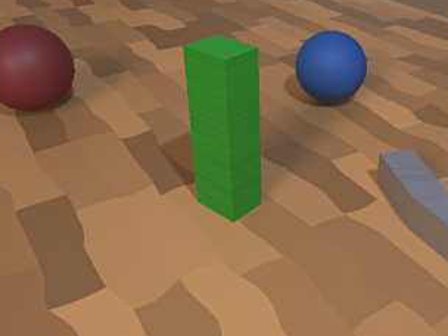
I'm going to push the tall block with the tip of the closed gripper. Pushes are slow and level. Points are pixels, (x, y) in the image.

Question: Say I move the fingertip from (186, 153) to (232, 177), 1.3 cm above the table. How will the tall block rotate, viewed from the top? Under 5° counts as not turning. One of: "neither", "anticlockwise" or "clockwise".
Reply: clockwise
